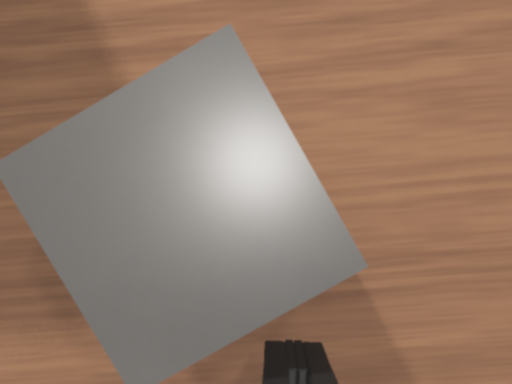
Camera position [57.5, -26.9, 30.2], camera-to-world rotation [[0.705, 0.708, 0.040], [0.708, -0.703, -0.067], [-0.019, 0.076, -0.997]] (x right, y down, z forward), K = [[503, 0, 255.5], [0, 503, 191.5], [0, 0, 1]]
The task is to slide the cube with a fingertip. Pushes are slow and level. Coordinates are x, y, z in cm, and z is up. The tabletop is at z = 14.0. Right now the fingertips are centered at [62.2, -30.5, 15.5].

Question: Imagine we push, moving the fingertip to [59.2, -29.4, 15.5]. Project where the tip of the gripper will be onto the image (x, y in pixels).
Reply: [245, 255]

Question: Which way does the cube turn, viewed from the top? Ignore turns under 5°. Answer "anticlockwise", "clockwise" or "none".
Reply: none

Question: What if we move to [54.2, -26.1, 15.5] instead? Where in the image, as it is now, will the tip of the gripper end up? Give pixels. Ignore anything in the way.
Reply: [206, 52]

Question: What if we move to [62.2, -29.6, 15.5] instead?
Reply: [314, 328]
